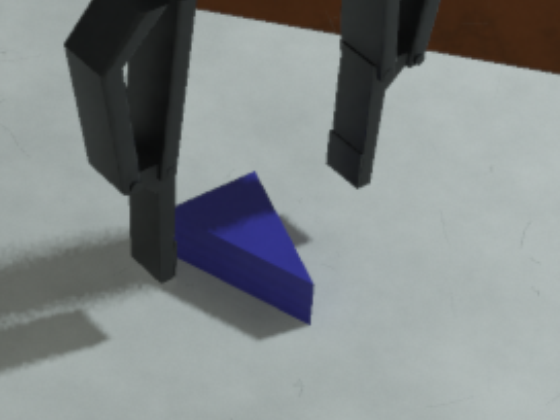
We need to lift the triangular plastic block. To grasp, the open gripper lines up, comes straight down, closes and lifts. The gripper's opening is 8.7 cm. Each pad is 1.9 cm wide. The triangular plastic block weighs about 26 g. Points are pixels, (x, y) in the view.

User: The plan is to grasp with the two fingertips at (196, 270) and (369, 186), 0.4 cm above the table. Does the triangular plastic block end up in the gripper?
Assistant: Yes
